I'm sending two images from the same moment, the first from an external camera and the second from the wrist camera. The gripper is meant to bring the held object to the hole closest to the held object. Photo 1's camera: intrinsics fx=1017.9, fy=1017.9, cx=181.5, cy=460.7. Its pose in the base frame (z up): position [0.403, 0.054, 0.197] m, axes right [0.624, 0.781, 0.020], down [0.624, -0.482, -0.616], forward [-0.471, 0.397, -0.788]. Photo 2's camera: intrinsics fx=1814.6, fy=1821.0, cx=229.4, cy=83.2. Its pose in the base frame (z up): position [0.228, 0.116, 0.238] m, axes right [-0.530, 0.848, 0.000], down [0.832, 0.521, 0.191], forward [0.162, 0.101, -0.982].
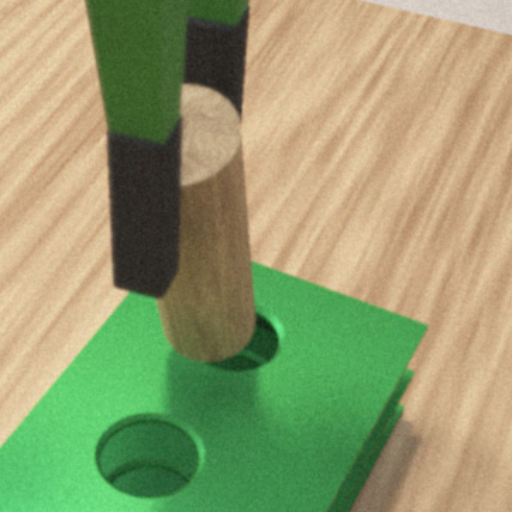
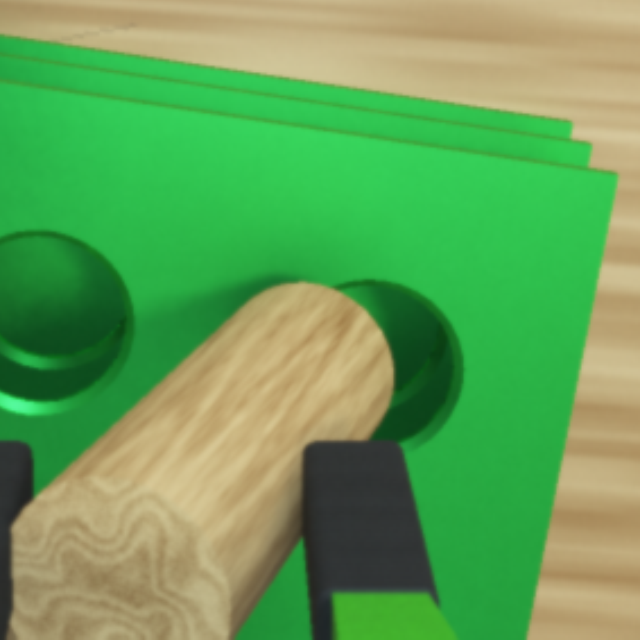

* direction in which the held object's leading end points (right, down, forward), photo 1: [0.11, 0.37, 0.92]
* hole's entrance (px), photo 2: (368, 371)
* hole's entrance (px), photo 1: (234, 334)
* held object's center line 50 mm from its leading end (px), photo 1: (185, 175)
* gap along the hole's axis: 10 mm
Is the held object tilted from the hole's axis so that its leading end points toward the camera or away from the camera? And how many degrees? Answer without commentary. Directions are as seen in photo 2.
away, 5°
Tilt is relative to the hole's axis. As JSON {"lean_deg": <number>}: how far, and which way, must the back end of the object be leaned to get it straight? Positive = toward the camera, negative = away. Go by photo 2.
{"lean_deg": -5}
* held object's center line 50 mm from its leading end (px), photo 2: (157, 542)
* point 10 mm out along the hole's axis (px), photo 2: (375, 401)
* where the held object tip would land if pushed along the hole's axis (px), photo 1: (207, 353)
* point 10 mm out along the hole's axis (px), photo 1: (237, 302)
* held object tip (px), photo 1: (209, 320)
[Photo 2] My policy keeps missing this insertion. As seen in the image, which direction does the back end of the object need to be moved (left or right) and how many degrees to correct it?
Right, 17 degrees
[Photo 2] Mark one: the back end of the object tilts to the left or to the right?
left
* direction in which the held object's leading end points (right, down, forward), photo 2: [0.30, -0.16, 0.94]
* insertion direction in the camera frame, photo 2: [0.00, -0.19, 0.98]
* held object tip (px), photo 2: (306, 369)
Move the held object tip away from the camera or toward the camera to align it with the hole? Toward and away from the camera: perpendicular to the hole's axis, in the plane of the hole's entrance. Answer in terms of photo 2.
away
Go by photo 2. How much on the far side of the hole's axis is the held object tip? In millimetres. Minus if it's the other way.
-5
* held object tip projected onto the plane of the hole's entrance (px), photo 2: (302, 339)
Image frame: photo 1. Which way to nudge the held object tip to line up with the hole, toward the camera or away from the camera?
away
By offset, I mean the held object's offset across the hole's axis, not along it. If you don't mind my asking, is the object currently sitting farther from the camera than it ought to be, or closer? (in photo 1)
closer
